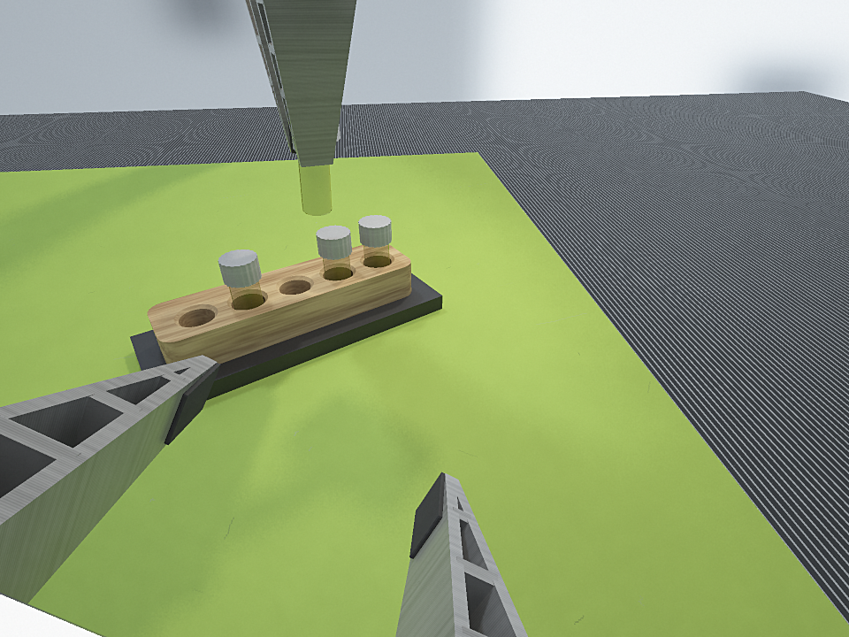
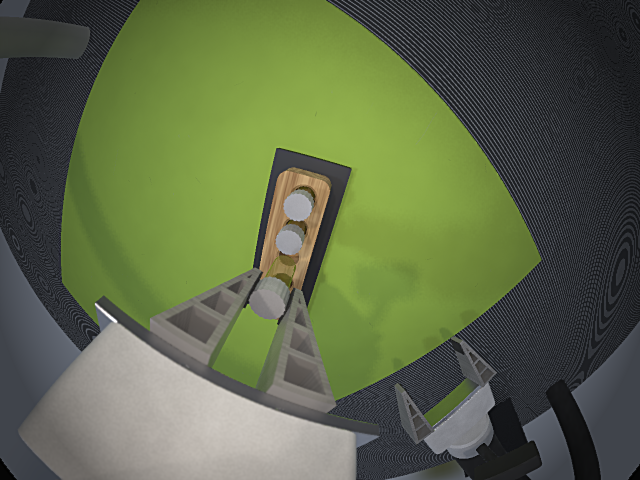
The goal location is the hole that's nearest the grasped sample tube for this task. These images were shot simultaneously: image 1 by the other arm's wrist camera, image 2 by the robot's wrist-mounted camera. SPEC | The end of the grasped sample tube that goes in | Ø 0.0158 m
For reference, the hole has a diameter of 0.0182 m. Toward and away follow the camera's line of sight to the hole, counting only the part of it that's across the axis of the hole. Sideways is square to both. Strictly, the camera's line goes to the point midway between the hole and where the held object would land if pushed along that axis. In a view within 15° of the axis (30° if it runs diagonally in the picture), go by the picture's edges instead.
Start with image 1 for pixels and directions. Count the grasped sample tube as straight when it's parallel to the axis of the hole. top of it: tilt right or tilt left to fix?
left
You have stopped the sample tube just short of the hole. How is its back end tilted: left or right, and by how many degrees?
Right, 3°
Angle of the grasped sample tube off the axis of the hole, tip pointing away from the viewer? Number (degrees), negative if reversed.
-1
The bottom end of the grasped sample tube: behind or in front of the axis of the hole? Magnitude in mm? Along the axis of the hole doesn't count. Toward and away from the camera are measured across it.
behind, 3.7 mm
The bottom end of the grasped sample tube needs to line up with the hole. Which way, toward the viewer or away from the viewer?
toward
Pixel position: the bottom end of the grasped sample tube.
(317, 211)
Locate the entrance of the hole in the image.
(294, 284)
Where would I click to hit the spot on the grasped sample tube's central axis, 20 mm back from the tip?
(314, 174)
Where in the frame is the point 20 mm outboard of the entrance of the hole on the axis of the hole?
(289, 253)
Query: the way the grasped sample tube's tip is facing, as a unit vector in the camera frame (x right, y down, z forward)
[-0.05, 0.84, 0.54]
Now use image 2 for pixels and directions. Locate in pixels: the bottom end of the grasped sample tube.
(284, 265)
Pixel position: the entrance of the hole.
(288, 258)
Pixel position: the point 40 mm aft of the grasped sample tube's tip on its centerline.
(269, 298)
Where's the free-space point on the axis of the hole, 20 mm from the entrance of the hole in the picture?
(283, 269)
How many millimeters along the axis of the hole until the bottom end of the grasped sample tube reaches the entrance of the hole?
41.7 mm
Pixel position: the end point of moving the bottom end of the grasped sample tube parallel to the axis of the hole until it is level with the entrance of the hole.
(296, 240)
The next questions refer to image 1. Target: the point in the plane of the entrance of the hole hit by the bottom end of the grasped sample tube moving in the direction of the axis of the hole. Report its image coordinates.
(326, 277)
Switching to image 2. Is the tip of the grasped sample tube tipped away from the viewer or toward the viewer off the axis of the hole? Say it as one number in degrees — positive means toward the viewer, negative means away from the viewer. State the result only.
-3
